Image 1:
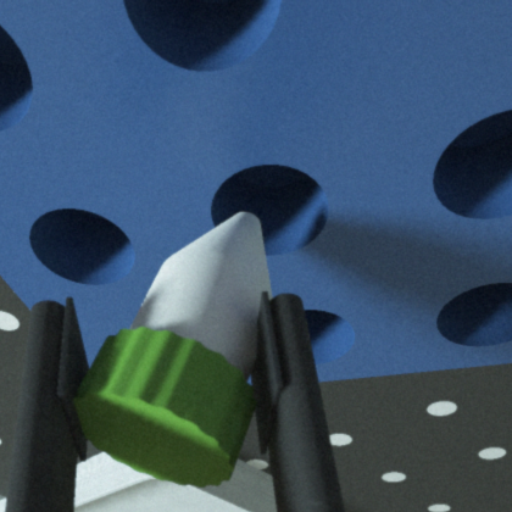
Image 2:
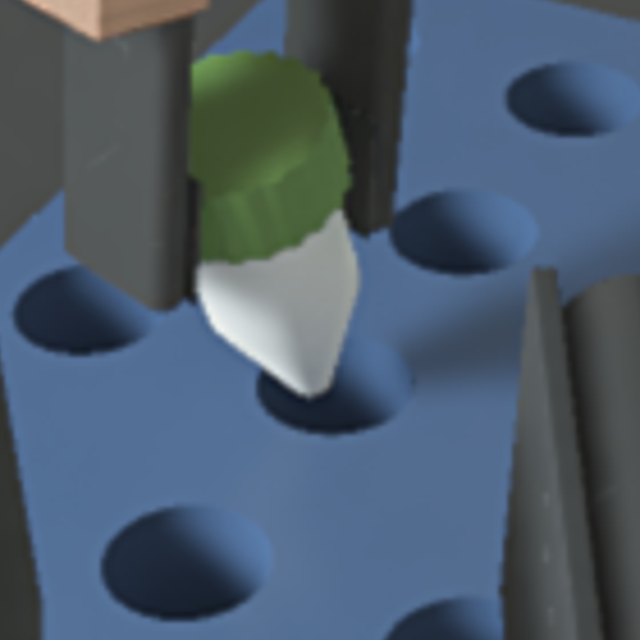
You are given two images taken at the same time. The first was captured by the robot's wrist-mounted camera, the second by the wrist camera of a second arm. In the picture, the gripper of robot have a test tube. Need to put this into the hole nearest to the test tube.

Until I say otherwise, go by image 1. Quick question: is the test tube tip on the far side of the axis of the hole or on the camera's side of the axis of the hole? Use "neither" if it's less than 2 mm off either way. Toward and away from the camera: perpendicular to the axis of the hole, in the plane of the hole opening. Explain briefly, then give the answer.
Image 1: tip at [247, 222], hole at [269, 213]
Image 2: tip at [312, 380], hole at [335, 384]
Let g be the gap along the axis, d the offset away from image 1's camera, and s the offset to the right in image 1
s ≈ -4.0 mm
In image 1 it looks 1.8 mm out along the axis: 0.66 g + 0.75 d + 0.02 s = 1.8
In image 2 it looks 0.7 mm out along the axis: 0.78 g - 0.46 d + 0.43 s = 0.7
Solving: g = 3.0 mm, d = -0.1 mm
Final answer: neither
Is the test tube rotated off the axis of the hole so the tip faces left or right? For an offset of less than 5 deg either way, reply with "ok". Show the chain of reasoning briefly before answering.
Tip at [247, 222]
30 mm back along its center line: [193, 345]
If it were straight, that would be at [237, 351]
The difference has a component of 45.1 px left
At about 6.15 px/mm, that's 45.1 / 6.15 = 7.3 mm
Its tail end leans asin(7.3 / 30) = 14° that way, so its tip points right
Final answer: Right
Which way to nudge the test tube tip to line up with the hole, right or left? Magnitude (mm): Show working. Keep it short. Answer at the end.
Tip at [247, 222], hole at [269, 213]
Gap along the axis ≈ 3.0 mm
Pushed straight in, it lands at [248, 211]
Its miss has a component of 21.1 px left
Scale that way ≈ 5.24 px/mm
Offset = 21.1 / 5.24 = 4.0 mm
Final answer: 4.0 mm right
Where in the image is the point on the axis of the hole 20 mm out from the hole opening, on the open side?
[265, 292]
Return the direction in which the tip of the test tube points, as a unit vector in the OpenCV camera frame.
[0.33, -0.79, 0.51]
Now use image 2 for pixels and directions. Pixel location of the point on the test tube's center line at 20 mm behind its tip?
[280, 282]
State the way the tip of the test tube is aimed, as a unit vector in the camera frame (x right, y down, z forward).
[0.19, 0.58, 0.80]
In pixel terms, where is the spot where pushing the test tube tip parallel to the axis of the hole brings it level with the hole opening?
[313, 397]
